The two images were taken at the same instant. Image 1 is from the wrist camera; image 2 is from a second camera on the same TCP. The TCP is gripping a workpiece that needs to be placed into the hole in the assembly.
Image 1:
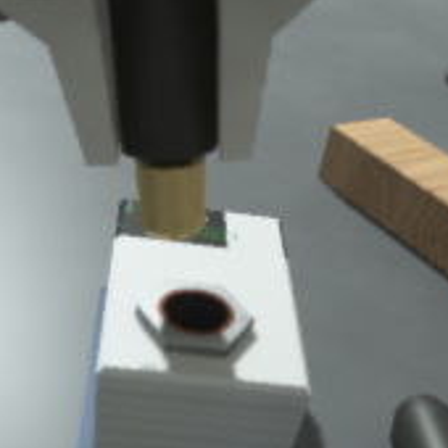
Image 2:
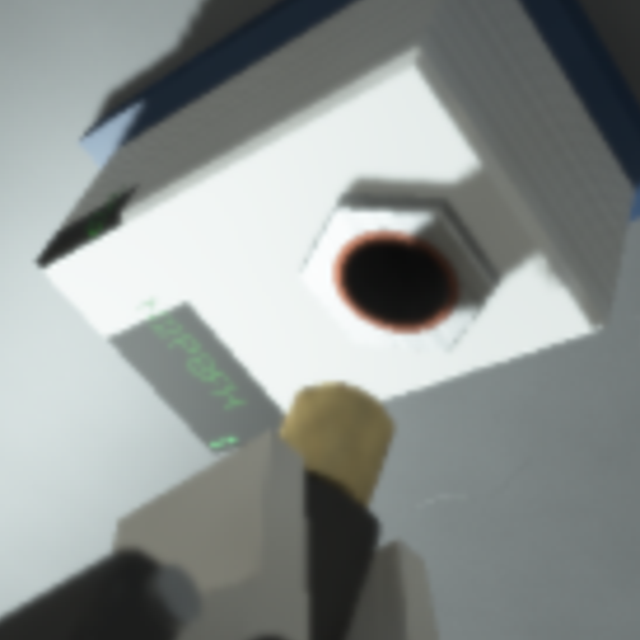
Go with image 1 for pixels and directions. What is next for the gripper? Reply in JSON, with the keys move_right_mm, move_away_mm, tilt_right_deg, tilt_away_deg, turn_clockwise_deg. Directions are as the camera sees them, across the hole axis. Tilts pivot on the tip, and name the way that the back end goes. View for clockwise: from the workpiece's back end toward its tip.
{"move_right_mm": 6.3, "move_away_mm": -6.5, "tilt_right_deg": 10, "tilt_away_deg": -10, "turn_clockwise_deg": 0}
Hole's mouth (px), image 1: (196, 311)
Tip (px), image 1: (173, 233)
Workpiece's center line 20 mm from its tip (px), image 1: (167, 107)
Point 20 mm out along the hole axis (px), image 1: (213, 209)
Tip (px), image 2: (348, 402)
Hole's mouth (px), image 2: (394, 283)
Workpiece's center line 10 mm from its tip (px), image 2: (320, 478)
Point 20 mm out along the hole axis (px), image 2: (346, 406)
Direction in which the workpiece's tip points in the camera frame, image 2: [0.35, -0.83, 0.43]
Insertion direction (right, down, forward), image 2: [0.34, -0.70, 0.63]
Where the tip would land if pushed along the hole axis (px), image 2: (373, 337)
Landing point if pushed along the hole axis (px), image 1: (166, 286)
